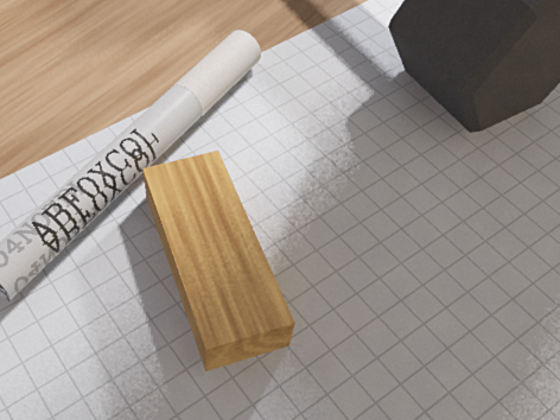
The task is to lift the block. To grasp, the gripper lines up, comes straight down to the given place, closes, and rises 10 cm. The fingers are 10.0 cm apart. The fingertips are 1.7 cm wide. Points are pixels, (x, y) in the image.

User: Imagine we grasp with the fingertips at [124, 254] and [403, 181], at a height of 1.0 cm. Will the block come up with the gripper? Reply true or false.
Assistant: true
